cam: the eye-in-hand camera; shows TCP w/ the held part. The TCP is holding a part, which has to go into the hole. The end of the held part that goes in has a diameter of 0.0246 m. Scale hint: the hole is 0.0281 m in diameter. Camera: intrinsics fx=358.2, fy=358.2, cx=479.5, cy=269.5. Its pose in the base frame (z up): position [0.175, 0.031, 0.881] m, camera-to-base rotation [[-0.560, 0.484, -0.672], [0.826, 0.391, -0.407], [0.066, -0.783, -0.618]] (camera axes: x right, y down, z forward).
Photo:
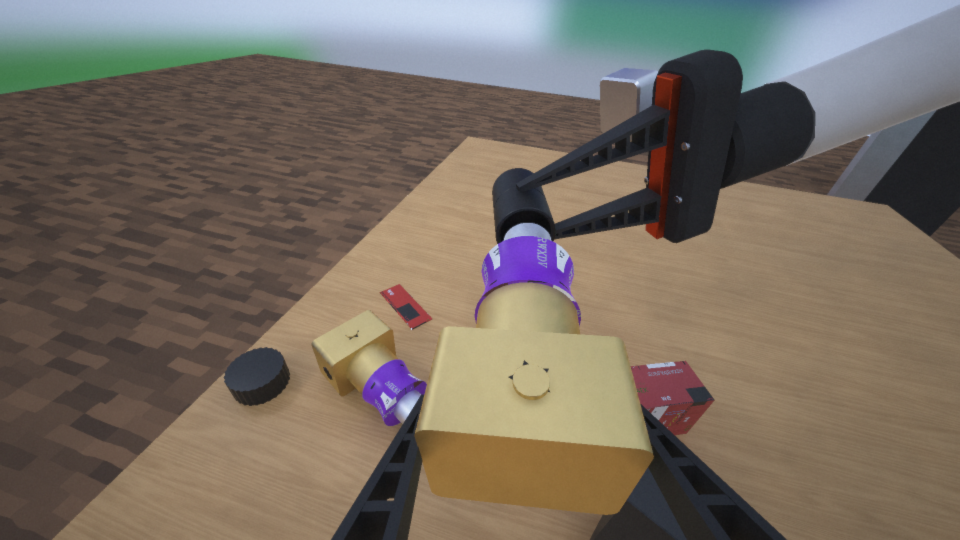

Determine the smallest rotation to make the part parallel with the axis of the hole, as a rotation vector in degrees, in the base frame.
[2, -3, 6]
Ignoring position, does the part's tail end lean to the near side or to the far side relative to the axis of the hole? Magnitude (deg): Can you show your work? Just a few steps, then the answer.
If it were straight, the part would be seen about 33° from end-on
It's seen about 35° from end-on
Its tail end leans 35 - 33 = 2° to the far side, so its tip points to the near side
Answer: far side, 2°
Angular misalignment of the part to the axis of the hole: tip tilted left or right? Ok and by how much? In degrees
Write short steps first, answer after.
Tip at (527, 241)
50 mm back along its center line: (526, 311)
If it were straight, that would be at (541, 307)
The difference has a component of 14.8 px left
At about 2.45 px/mm, that's 14.8 / 2.45 = 6.0 mm
Its tail end leans asin(6.0 / 50) = 7° that way, so its tip points right
Answer: right, 7°
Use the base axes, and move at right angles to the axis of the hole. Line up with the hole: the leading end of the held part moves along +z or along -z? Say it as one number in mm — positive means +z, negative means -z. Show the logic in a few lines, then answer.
Move right ≈ 0.0 mm, along [-0.54, 0.78, 0.31]
Move to the far side ≈ 2.6 mm, along [-0.16, 0.27, -0.95]
z: 0.0 × 0.31 + 2.6 × -0.95 = -2.5 mm
Answer: -2.5
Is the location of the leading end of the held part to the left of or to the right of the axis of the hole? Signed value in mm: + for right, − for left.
0.0
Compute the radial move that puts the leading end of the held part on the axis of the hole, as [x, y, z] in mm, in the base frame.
[-0.4, 0.7, -2.4]
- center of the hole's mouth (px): (525, 234)
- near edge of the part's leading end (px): (523, 223)
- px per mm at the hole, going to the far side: 1.5
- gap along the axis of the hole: 11.0 mm
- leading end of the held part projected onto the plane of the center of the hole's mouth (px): (524, 231)
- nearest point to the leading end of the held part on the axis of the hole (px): (528, 245)
